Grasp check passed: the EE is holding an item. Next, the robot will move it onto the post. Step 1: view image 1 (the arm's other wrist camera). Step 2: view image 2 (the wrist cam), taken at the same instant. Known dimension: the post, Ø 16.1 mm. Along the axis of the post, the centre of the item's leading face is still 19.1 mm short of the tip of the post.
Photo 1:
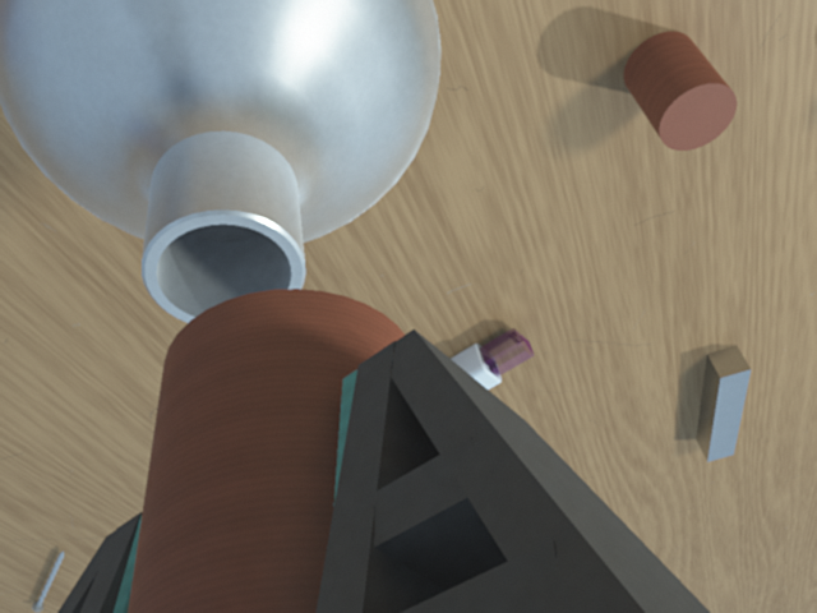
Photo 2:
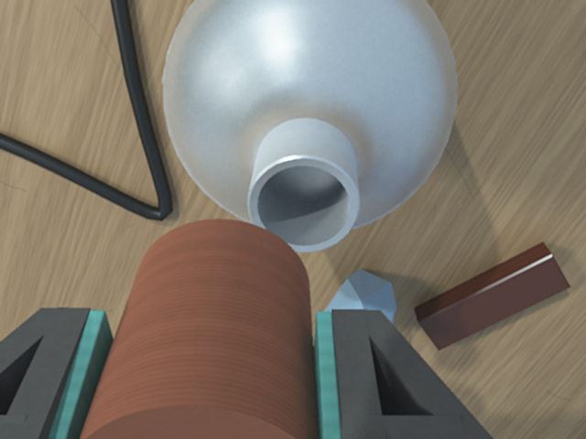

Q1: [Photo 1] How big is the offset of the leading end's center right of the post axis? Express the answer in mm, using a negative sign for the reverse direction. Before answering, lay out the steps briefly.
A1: Leading end at x=292, y=374, post at x=225, y=275
Gap along the axis ≈ 19.1 mm
Pushed straight on, it lands at x=282, y=224
Its miss has a component of 58.4 px right
Scale that way ≈ 10.35 px/mm
Offset = 58.4 / 10.35 = 5.6 mm
Answer: 5.6
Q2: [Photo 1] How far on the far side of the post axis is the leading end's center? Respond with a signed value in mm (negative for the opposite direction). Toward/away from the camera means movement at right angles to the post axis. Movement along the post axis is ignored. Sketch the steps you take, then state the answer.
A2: Photo 1: leading end at x=292, y=374, post at x=225, y=275
Photo 2: leading end at x=224, y=289, post at x=303, y=207
Let g be the gap along the axis, d the offset away from photo 1's camera, and s the offset to the right in photo 1
s ≈ 5.6 mm
In photo 1 it looks 7.8 mm out along the axis: 0.67 g + 0.74 d - 0.04 s = 7.8
In photo 2 it looks 9.9 mm out along the axis: 0.5 g - 0.58 d - 0.64 s = 9.9
Solving: g = 19.3 mm, d = -6.6 mm
Answer: -6.6
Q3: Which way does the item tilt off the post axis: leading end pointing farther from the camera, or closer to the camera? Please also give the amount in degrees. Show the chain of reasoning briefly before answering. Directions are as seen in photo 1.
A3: Leading end at x=292, y=374
10 mm back along its center line: x=292, y=483
If it were straight, that would be at x=300, y=481
The difference has a component of 2.0 px farther from the camera
At about 7.94 px/mm, that's 2.0 / 7.94 = 0.3 mm
Its tail end leans asin(0.3 / 10) = 2° that way, so its leading end points closer to the camera
Answer: closer, 2°
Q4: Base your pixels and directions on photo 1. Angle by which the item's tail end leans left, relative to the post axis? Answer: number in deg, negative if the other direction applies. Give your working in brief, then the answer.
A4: Leading end at x=292, y=374
10 mm back along its center line: x=292, y=483
If it were straight, that would be at x=300, y=481
The difference has a component of 7.6 px left
At about 14.21 px/mm, that's 7.6 / 14.21 = 0.5 mm
Its tail end leans asin(0.5 / 10) = 3° that way, so its leading end points right
Answer: 3
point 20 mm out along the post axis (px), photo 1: x=224, y=437
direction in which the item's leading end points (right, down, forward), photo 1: [-0.10, -0.72, 0.69]
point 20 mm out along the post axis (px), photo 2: x=299, y=296
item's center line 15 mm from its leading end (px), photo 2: x=210, y=393
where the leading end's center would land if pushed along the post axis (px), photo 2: x=243, y=206
